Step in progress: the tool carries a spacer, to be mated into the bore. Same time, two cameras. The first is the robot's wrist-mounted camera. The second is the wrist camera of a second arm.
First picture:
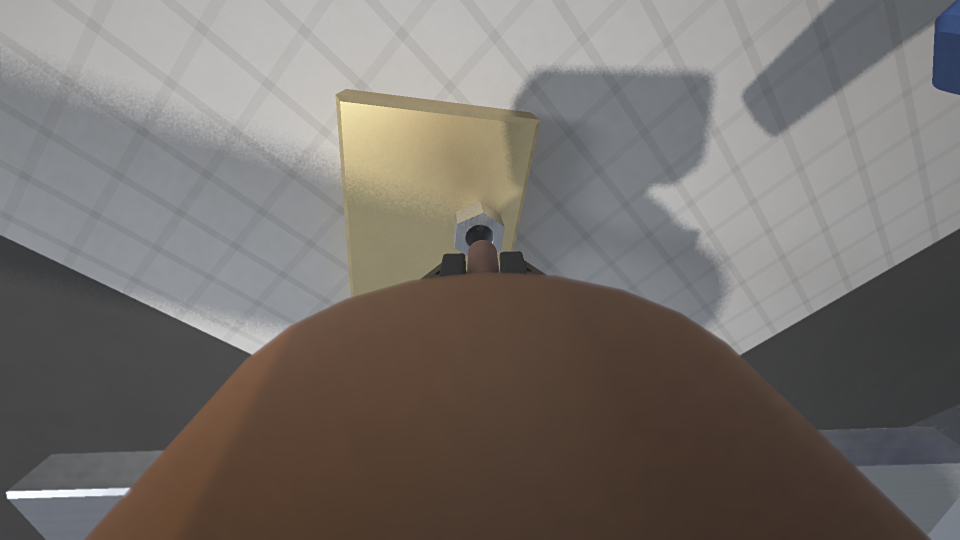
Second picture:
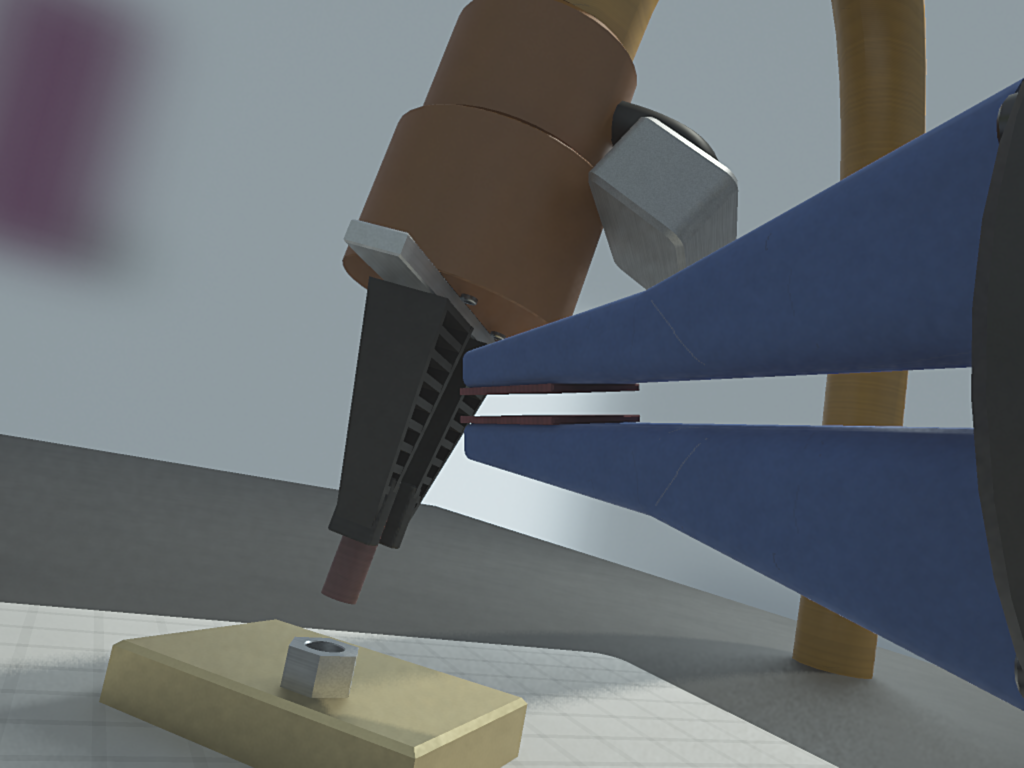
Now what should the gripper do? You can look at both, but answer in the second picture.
Swing the spacer's back end 9 degrees left, pivoting on its tip. Move the spacer 0.9 mm left. Then guide it straight in.
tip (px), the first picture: (482, 253)
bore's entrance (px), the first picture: (479, 237)
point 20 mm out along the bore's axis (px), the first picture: (485, 264)
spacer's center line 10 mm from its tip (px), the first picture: (482, 265)
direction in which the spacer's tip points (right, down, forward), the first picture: [-0.01, -0.42, 0.91]
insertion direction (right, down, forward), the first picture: [-0.10, -0.53, 0.84]
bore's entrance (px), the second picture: (324, 646)
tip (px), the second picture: (338, 597)
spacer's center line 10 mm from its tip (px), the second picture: (351, 563)
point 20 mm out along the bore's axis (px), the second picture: (339, 575)
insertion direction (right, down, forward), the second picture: [-0.19, 0.98, -0.11]
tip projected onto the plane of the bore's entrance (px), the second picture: (328, 647)
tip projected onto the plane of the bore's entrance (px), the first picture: (478, 235)
